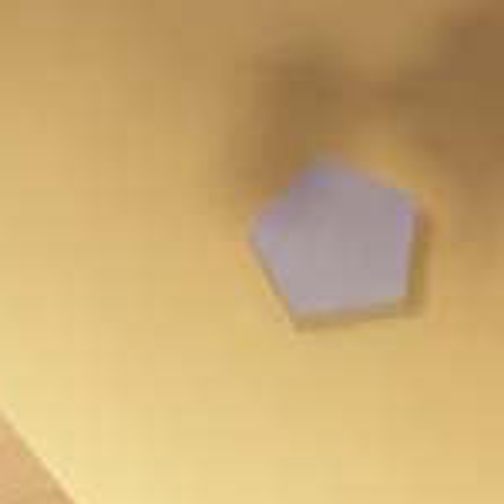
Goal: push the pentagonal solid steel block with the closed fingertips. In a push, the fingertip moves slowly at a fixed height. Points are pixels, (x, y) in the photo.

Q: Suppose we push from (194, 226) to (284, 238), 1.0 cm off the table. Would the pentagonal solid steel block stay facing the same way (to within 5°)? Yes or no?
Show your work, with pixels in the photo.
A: In the photo, it goes mostly right.
The center of mass is at (337, 247).
The push's line passes through the center of mass.
Pushing right, through the center of mass, slides it with almost no turn.
Answer: Yes
